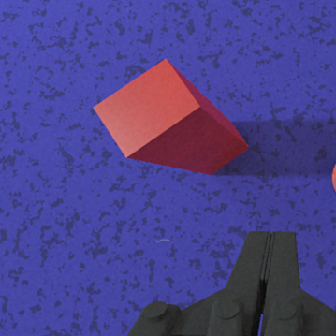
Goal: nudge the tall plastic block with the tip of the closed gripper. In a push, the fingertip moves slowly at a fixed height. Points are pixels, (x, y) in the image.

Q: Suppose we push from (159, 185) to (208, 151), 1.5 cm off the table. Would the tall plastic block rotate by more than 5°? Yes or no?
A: No
